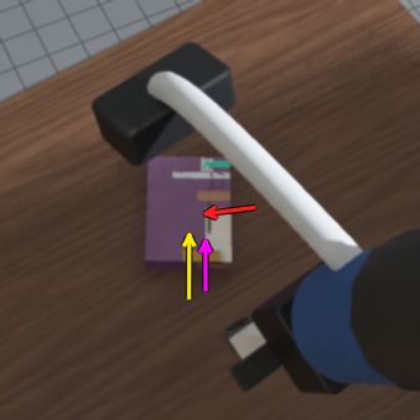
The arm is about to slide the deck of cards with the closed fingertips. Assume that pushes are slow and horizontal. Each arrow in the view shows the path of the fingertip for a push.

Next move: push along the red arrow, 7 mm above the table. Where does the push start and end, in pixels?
From (254, 207) to (205, 213)

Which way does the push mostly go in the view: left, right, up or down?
left

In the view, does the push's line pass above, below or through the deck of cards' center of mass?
Through it

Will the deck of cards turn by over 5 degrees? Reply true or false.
false
